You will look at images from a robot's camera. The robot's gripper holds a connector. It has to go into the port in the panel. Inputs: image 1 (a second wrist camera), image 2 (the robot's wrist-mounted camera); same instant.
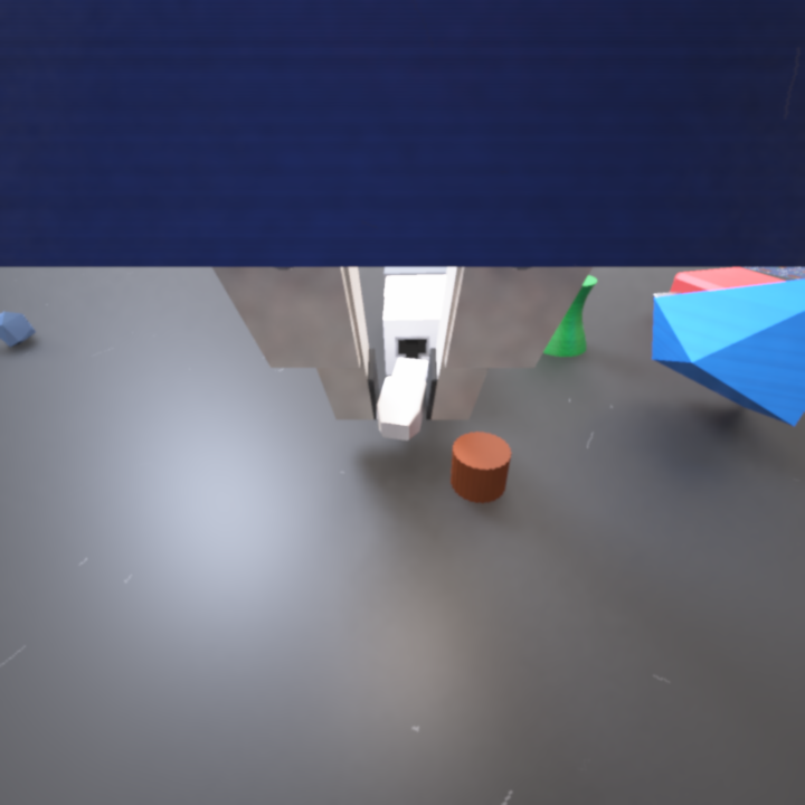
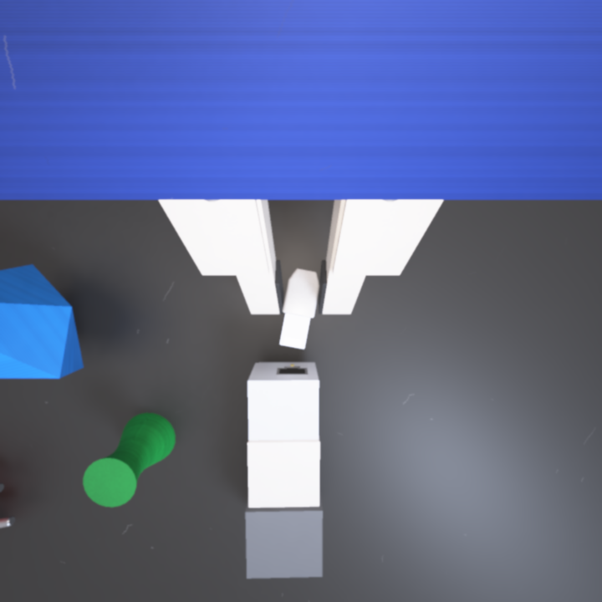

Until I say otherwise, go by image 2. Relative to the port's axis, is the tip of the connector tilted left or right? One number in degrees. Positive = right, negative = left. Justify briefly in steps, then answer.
Tip at (292, 346)
30 mm back along its center line: (303, 284)
If it were straight, that would be at (291, 282)
The difference has a component of 12.1 px right
At about 2.11 px/mm, that's 12.1 / 2.11 = 5.7 mm
Its back end leans asin(5.7 / 30) = 11° that way, so its tip points left
Final answer: -11
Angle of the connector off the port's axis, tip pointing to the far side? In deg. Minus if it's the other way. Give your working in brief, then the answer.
If it were straight, the connector would be seen about 76° from end-on
It's seen about 84° from end-on
Its back end leans 84 - 76 = 8° to the far side, so its tip points to the near side
Final answer: -8
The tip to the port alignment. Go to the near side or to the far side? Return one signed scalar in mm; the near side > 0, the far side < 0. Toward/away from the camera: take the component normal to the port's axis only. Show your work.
Image 2: tip at (292, 346), port at (292, 371)
Image 1: tip at (413, 365), port at (412, 346)
Let g be the gap along the axis, d the offset away from image 2's camera, and s the offset to the right in image 2
s ≈ 0.0 mm
In image 2 it looks 11.6 mm out along the axis: 0.95 g + 0.33 d = 11.6
In image 1 it looks 7.6 mm out along the axis: 0.43 g + 0.9 d - 0.02 s = 7.6
Solving: g = 11.1 mm, d = 3.1 mm
Final answer: 3.1
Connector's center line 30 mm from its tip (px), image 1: (398, 418)
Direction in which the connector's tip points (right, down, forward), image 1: [0.18, -0.67, 0.72]
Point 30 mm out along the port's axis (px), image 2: (291, 307)
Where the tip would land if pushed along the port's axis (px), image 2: (292, 369)
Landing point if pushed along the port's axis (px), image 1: (412, 353)
